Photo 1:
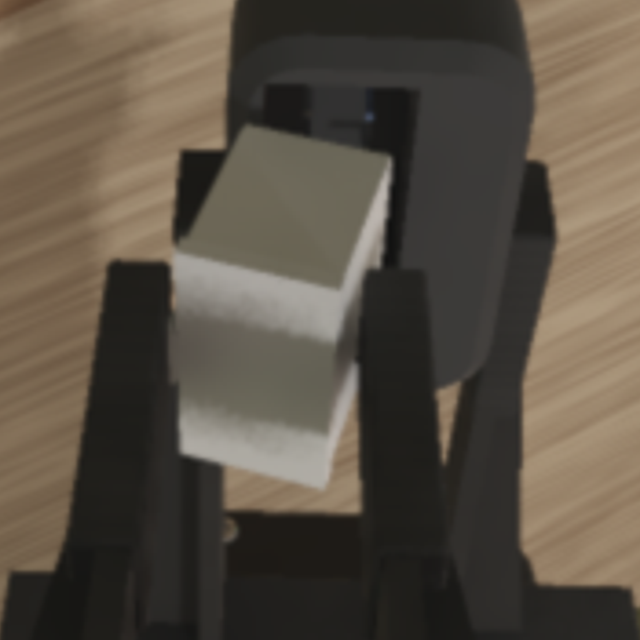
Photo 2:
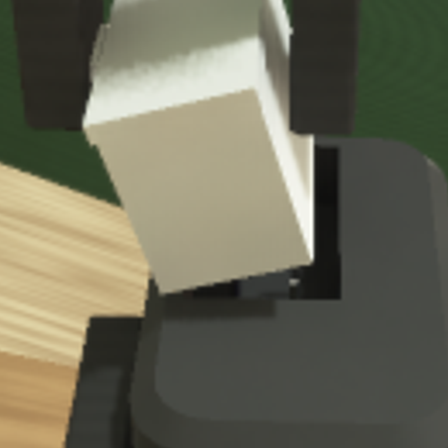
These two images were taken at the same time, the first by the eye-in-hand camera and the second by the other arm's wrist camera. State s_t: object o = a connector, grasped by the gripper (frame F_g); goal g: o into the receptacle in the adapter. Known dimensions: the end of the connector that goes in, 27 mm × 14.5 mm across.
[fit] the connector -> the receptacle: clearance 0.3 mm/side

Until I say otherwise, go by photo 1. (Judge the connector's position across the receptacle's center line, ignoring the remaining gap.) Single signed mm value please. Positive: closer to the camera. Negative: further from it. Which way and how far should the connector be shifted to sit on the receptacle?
3

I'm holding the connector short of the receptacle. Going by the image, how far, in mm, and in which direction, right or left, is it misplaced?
2 mm, left

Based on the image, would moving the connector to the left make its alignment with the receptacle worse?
Yes

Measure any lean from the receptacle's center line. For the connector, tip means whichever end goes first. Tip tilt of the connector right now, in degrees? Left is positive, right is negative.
-16°

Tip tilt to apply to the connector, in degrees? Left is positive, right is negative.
+16°

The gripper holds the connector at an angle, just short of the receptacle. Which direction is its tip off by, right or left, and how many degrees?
Right, 16 degrees
